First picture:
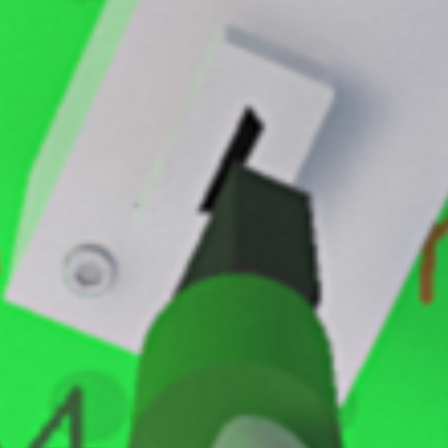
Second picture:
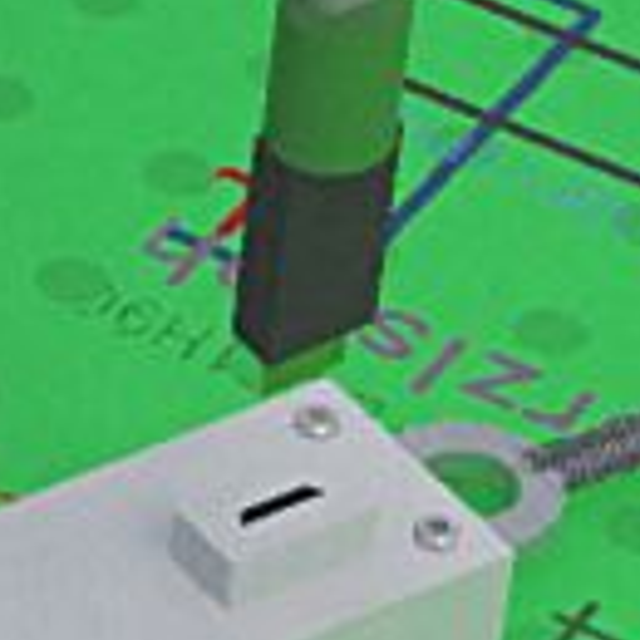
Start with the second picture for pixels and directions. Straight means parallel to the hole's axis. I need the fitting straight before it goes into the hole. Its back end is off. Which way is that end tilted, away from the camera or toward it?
Toward the camera.
